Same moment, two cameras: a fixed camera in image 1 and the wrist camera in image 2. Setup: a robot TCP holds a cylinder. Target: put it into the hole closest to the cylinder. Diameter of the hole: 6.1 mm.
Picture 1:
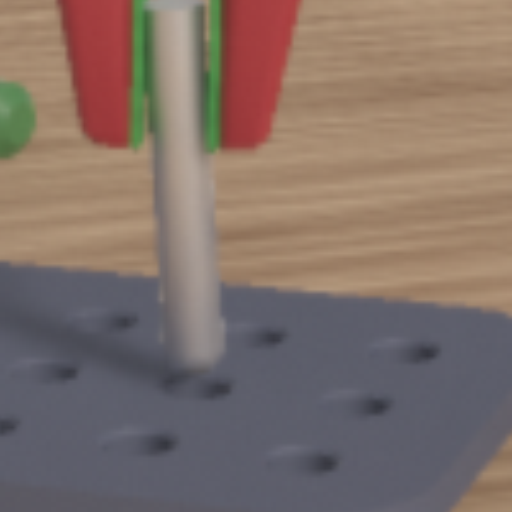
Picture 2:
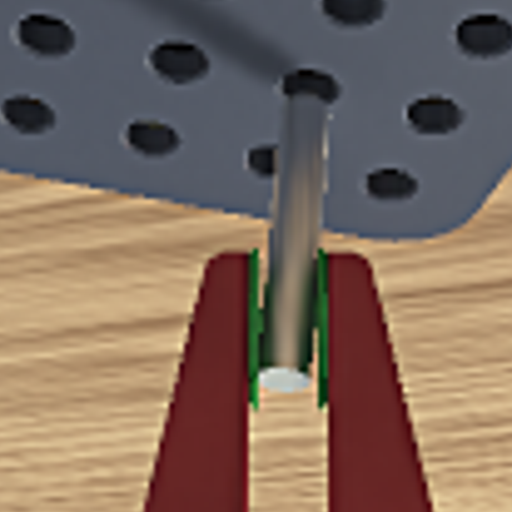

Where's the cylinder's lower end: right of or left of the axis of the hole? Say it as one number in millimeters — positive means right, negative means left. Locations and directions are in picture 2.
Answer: -0.2

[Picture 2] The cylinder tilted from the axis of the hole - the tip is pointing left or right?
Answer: Right

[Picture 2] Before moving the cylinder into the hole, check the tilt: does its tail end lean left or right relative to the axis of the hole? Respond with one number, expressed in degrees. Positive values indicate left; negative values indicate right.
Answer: 2.2

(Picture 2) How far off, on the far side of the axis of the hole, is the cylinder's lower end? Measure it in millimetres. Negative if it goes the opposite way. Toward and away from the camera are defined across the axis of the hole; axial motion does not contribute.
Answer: -0.2

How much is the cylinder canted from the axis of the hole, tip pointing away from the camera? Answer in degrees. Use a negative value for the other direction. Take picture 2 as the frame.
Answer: -1.0
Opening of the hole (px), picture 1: (196,386)
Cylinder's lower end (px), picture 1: (194,374)
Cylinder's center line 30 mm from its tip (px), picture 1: (175,44)
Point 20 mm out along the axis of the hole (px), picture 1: (192,167)
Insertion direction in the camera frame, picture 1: [0.01, 0.94, 0.33]
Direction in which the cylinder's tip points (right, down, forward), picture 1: [0.05, 0.94, 0.34]
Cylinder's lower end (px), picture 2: (306,96)
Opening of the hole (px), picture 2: (308,90)
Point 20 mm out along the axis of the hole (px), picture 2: (303,247)
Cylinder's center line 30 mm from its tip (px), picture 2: (285,345)
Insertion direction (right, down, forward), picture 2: [0.04, -0.86, 0.52]
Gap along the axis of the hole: 1.1 mm
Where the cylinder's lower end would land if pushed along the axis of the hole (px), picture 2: (306,88)
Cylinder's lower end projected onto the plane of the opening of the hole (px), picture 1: (194,385)

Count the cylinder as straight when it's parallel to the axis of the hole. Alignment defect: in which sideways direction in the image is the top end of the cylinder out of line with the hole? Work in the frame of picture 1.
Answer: Left
